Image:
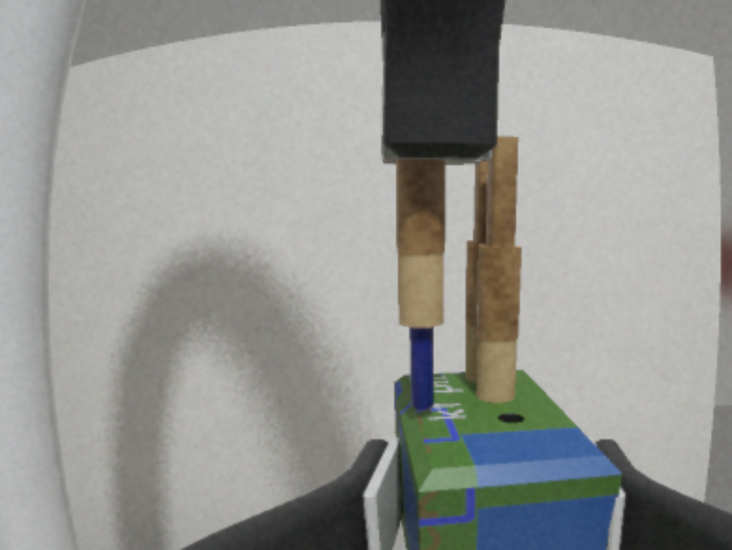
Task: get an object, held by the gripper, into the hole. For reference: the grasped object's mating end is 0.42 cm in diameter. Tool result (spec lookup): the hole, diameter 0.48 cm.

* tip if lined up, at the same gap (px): (511, 407)
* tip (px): (422, 405)

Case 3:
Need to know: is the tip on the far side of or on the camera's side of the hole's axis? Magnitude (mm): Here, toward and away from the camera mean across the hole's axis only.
0.6 mm to the far side
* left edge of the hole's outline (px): (498, 417)
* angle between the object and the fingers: 1°
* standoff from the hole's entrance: 2.1 mm
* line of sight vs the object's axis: 69°
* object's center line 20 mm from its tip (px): (421, 296)
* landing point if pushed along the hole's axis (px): (422, 415)
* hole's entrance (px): (511, 418)
